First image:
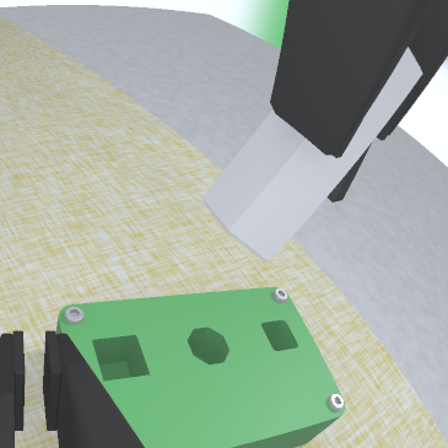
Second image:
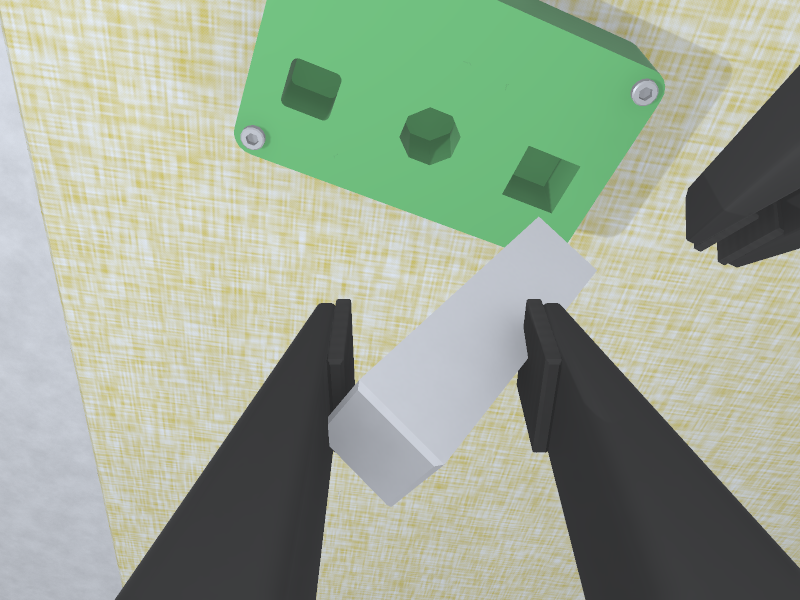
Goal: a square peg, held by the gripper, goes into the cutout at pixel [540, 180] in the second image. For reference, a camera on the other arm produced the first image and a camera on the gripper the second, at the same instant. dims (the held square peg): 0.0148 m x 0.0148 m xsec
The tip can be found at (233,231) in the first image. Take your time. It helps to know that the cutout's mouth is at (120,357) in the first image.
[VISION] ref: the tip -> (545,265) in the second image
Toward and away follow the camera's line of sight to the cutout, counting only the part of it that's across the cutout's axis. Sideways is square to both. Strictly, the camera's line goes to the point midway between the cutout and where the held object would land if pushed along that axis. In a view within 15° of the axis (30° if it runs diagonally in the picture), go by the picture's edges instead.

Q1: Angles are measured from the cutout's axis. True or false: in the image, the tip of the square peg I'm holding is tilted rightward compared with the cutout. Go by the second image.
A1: True

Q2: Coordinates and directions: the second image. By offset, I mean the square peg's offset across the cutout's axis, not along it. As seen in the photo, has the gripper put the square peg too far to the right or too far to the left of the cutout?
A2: It has put it too far to the left.

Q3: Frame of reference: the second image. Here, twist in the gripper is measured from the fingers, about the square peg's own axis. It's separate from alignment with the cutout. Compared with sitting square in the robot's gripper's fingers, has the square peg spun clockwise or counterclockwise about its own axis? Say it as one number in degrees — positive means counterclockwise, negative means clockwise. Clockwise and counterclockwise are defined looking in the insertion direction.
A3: -32

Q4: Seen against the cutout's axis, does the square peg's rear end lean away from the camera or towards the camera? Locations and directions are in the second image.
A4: towards

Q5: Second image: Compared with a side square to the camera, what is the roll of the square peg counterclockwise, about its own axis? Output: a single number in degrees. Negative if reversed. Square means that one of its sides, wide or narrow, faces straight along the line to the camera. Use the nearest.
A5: -2

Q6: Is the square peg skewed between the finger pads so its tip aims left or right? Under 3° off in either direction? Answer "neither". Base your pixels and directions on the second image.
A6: right

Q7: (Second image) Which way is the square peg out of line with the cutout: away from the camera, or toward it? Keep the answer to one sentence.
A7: It is out of line toward the camera.

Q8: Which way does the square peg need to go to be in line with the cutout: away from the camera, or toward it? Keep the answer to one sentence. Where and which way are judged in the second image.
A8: It needs to go away from the camera.

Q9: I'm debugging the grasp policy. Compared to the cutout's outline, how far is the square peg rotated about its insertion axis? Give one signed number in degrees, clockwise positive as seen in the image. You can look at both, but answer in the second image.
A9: 9°

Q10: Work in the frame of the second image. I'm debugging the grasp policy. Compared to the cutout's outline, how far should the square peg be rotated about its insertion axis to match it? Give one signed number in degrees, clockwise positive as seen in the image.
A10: -9°
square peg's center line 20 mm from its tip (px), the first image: (289,165)
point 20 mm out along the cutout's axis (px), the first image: (134,319)
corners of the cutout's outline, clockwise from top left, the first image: (91,339), (136,334), (150,374), (103,381)
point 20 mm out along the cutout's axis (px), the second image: (550,216)
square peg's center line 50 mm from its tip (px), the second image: (412,407)
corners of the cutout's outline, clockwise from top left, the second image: (528,145), (580,166), (551,213), (501,194)
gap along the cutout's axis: 60.7 mm
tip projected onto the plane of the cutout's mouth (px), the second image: (514,138)
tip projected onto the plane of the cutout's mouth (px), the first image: (162,373)
